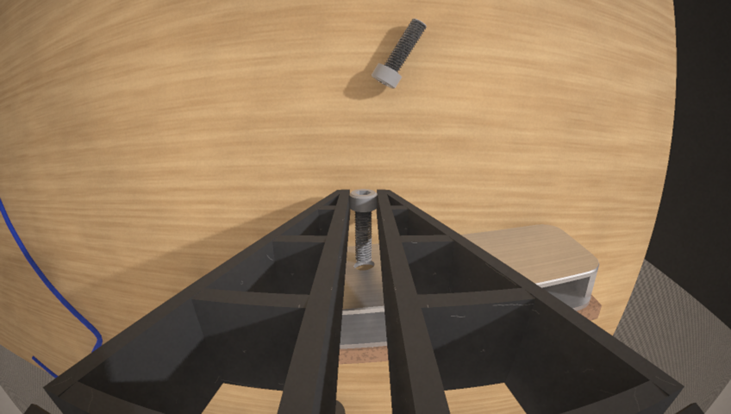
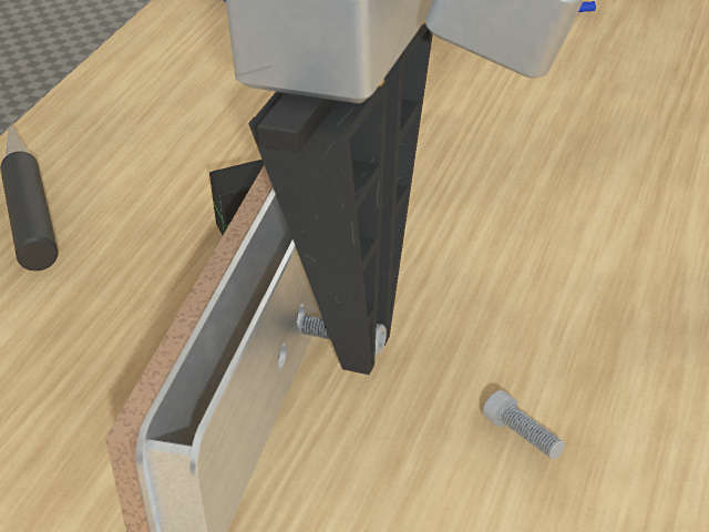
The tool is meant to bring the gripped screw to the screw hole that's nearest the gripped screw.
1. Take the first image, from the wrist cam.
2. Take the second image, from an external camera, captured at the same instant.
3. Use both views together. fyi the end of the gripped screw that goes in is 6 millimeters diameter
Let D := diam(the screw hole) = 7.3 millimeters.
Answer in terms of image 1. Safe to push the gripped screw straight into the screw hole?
No. Swing the gripped screw's back end 5.8° left, pivoting on its tip. Shift the gripped screw 4 mm to the near side. Then push it straight in.
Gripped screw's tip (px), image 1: [363, 259]
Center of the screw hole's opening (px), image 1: [364, 265]
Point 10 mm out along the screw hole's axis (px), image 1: [361, 239]
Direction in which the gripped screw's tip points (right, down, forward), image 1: [0.00, 0.94, 0.33]
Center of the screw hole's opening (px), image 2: [300, 315]
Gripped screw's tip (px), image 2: [303, 324]
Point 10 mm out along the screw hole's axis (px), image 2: [332, 320]
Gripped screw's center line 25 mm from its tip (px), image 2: [381, 340]
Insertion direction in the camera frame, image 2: [-0.97, -0.12, 0.23]
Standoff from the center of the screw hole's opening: 0 mm
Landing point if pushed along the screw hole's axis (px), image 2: [301, 324]
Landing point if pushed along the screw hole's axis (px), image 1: [363, 260]
